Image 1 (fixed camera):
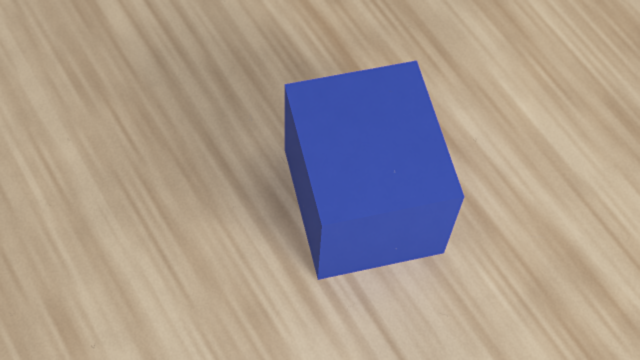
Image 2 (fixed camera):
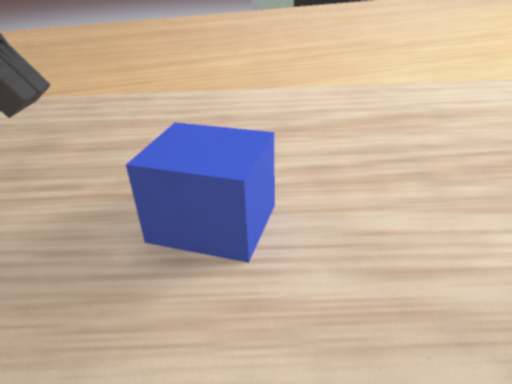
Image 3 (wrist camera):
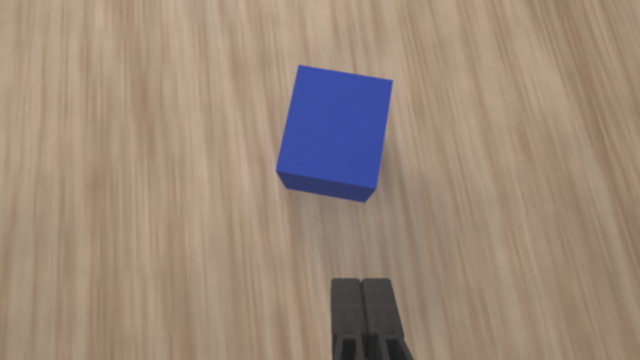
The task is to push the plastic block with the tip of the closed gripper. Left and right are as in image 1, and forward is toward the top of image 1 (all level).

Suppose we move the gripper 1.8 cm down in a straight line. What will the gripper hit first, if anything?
Nothing
